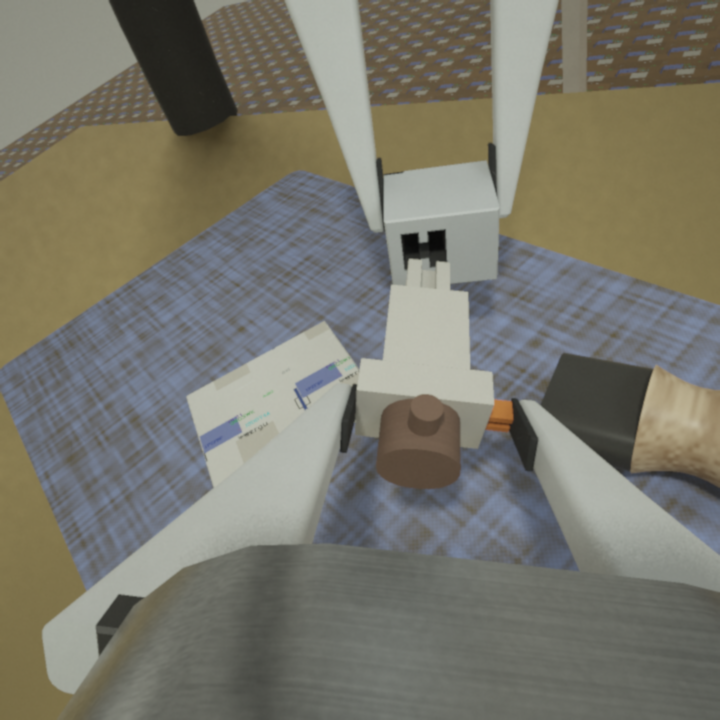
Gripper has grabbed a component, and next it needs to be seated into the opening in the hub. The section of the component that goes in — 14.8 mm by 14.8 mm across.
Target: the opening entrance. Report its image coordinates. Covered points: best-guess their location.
x=424, y=250
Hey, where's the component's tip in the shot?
x=426, y=275
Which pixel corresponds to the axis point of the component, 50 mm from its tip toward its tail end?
x=422, y=381
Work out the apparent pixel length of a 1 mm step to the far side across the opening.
2.1
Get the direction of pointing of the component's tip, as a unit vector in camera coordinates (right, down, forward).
[0.11, -0.75, 0.65]
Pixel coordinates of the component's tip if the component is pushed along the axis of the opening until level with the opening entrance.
x=424, y=251
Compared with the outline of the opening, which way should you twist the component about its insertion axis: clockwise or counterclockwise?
Twist it counterclockwise.
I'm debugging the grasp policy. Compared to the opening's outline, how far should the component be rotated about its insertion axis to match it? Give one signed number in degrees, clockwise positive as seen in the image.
-11°
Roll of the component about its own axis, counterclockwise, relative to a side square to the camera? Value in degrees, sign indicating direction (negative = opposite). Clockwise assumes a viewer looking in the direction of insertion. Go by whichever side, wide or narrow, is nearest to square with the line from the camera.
-5
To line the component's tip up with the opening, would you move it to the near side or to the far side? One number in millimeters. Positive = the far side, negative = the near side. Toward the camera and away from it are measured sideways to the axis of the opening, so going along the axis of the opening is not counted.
-0.6
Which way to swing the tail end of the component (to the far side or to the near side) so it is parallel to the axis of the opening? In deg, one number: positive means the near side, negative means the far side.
2
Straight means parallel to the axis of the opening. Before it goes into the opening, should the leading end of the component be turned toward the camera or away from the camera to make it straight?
away
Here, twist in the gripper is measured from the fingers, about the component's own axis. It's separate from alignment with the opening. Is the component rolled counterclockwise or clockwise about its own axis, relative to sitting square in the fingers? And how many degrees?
clockwise, 2°
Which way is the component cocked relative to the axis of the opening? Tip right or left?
right
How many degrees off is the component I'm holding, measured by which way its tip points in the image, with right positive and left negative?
5°
